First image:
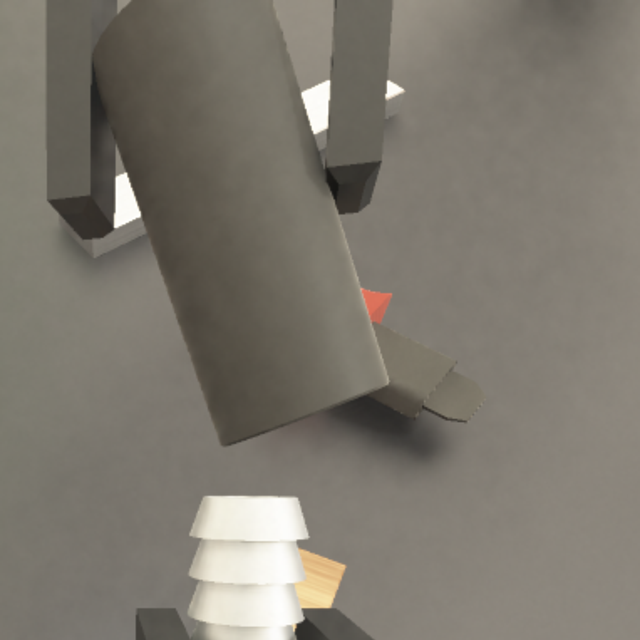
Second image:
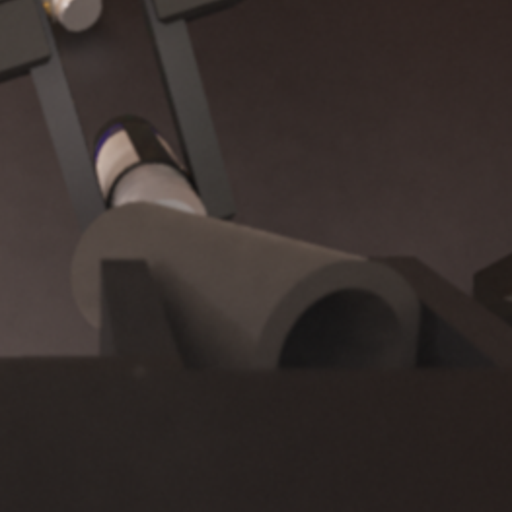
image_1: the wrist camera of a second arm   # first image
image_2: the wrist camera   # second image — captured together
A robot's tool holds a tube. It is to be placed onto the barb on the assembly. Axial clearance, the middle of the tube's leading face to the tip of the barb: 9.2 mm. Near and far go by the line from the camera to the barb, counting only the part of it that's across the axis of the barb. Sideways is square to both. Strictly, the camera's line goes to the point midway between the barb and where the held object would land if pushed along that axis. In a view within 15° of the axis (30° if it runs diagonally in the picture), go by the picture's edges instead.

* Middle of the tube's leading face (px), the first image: (302, 416)
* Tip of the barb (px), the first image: (249, 497)
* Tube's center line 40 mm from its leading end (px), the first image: (185, 60)
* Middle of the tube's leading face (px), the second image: (135, 269)
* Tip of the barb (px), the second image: (166, 234)
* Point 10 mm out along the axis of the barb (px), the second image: (175, 254)
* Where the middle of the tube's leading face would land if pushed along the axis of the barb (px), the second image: (129, 250)
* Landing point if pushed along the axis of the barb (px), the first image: (297, 496)
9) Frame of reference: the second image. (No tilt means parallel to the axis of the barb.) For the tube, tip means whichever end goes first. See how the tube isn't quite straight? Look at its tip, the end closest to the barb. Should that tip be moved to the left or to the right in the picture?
Right
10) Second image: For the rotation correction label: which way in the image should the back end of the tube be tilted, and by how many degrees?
Left, 21°
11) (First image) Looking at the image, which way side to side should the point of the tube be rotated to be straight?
Left
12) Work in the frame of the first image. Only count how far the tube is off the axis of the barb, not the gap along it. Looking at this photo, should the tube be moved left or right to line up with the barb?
It should be moved left.
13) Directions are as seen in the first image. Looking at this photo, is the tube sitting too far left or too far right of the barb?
It's sitting too far right.
